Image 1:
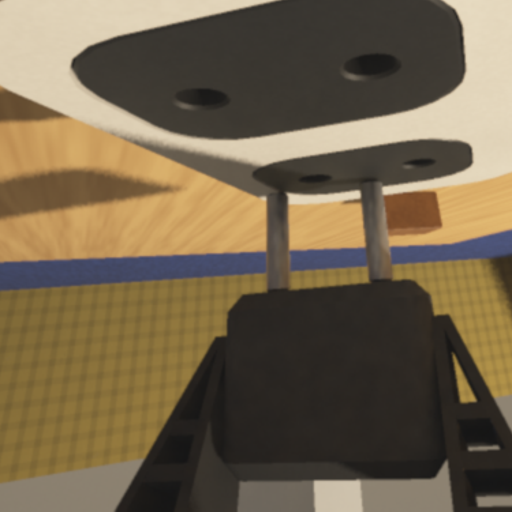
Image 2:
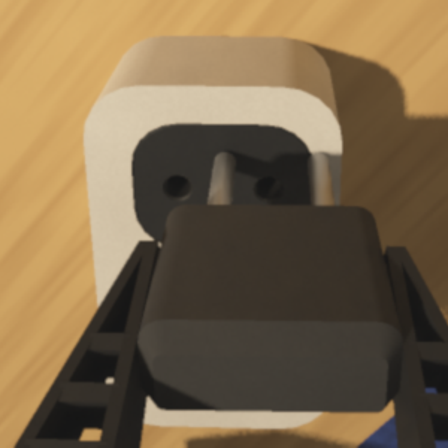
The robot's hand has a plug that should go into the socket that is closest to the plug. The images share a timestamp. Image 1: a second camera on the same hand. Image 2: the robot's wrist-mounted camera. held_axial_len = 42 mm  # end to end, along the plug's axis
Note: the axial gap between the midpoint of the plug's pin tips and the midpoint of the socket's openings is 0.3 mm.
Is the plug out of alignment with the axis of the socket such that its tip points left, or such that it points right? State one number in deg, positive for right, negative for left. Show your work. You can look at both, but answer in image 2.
Tip at [271, 160]
30 mm back along its center line: [270, 298]
If it were straight, that would be at [268, 296]
The difference has a component of 2.0 px right
At about 6.69 px/mm, that's 2.0 / 6.69 = 0.3 mm
Its back end leans asin(0.3 / 30) = 1° that way, so its tip points left
Final answer: -1
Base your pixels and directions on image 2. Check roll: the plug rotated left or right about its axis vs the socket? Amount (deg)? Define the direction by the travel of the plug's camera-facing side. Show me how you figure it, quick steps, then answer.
Across its tip, its midline runs from [215, 159] to [328, 160]
Matched to the socket, that would run from [215, 159] to [328, 160]
So it's rolled about 0°
Final answer: 0°
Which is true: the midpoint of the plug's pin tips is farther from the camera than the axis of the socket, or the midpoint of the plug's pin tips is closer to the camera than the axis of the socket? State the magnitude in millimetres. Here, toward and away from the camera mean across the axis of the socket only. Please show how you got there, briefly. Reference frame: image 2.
Image 2: tip at [271, 160], socket at [223, 188]
Image 1: tip at [322, 188], socket at [365, 171]
Let g be the gap along the axis, d the offset away from image 2's camera, and s the offset to the right in image 2
s ≈ 9.5 mm
In image 2 it looks -6.3 mm out along the axis: 0.65 g + 0.76 d - 0.04 s = -6.3
In image 1 it looks 2.3 mm out along the axis: 0.97 g - 0.23 d + 0.02 s = 2.3
Solving: g = 0.3 mm, d = -8.0 mm
Final answer: Closer, 8.0 mm
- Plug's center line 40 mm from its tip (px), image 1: [338, 456]
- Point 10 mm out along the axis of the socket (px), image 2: [217, 227]
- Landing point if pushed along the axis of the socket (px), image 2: [271, 159]
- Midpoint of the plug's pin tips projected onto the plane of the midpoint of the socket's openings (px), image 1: [322, 186]
